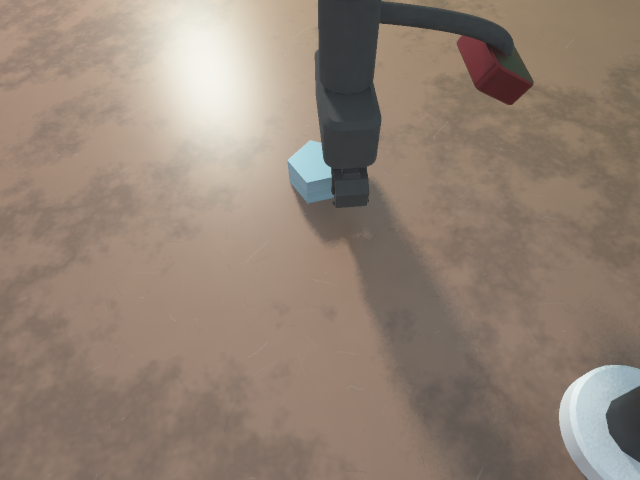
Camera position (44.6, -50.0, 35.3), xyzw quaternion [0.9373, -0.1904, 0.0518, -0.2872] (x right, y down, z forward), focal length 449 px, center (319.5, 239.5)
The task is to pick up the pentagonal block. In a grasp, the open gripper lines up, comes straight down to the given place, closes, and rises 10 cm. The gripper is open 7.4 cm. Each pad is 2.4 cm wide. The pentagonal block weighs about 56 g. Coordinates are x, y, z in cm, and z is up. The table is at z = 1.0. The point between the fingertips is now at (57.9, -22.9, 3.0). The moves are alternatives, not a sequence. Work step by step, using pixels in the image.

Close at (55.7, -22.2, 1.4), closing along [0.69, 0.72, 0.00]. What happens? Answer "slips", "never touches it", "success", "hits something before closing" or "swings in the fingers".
Open fingertips: (305, 208) and (331, 155)
Their height above the table: 0.4 cm
Way in: clear.
The fingers overlap it by 2.6 cm from their tips.
Width at the pads: 5.2 cm
Once gripped, the pads press on it head-on.
Weight: about 56 g
Center of mass: (318, 171), 0.3 cm horizontally from the middle of where it's gripped
The pads can hold that.
Answer: success

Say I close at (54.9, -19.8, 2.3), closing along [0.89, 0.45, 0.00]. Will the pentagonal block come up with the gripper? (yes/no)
Open fingertips: (277, 182) and (326, 141)
Their height above the table: 1.3 cm
Way in: clear.
The fingers overlap it by 1.7 cm from their tips.
Width at the pads: 4.2 cm
Once gripped, the pads press on it about 20° from head-on.
Weight: about 56 g
Center of mass: (318, 171), 2.0 cm horizontally from the middle of where it's gripped
The pads can hold that.
Answer: yes
